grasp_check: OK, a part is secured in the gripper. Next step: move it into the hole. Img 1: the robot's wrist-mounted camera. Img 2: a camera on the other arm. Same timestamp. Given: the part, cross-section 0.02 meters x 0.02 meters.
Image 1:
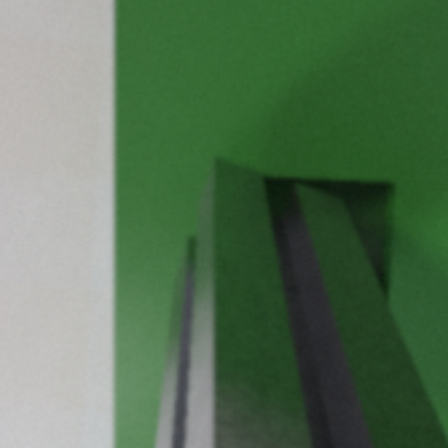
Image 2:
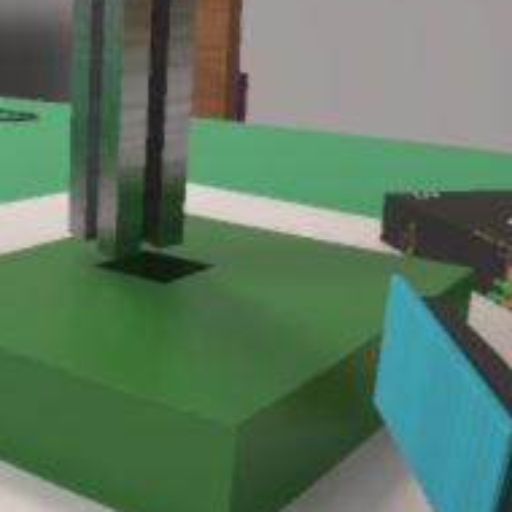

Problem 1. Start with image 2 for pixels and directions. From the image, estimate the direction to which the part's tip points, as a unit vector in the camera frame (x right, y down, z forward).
[-0.02, 0.96, 0.28]

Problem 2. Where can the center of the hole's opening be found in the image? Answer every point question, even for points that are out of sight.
(154, 265)

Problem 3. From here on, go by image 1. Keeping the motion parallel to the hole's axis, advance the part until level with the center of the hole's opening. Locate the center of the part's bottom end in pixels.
(258, 235)

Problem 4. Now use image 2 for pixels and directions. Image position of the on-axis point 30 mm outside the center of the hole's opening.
(160, 140)

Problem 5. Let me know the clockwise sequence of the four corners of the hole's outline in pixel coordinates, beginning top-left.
(92, 265), (145, 249), (215, 265), (165, 284)

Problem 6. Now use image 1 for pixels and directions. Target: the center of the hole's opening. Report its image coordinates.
(324, 247)

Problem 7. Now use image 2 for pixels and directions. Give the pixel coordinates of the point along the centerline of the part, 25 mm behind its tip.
(129, 138)

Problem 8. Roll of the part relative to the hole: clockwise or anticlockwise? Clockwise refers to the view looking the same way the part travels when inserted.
clockwise

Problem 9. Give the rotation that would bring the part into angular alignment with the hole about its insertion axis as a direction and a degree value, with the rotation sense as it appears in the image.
anticlockwise 16.6 deg

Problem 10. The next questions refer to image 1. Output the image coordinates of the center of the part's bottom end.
(257, 240)

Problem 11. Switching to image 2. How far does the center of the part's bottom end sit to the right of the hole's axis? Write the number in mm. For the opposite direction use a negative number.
-7.5

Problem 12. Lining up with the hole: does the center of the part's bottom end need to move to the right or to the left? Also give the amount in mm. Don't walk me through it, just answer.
7.5 mm right

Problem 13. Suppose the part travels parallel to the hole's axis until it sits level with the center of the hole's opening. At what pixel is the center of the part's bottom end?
(124, 256)

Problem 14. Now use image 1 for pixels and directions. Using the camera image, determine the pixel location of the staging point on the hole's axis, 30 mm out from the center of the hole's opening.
(325, 278)

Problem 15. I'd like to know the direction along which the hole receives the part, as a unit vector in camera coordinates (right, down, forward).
[0.00, -0.27, 0.96]

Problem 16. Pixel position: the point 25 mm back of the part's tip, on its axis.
(262, 284)

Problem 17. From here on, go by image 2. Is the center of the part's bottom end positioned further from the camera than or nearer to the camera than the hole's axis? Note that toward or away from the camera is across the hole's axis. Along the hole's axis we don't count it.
further

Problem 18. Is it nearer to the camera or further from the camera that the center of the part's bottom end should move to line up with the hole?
nearer

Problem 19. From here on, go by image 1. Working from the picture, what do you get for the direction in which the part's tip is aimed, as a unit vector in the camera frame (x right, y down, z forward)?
[-0.08, -0.37, 0.93]

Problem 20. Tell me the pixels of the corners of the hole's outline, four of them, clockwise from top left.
(259, 175), (396, 181), (387, 316), (254, 310)

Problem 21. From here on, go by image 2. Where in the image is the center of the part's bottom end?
(124, 237)

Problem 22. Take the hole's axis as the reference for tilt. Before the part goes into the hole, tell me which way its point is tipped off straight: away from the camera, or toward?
Away

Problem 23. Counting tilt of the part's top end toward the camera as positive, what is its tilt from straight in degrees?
7.5°

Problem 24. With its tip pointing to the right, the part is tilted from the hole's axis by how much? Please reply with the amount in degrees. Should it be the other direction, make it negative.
-0.3

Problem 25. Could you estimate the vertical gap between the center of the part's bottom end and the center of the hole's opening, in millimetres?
4.8
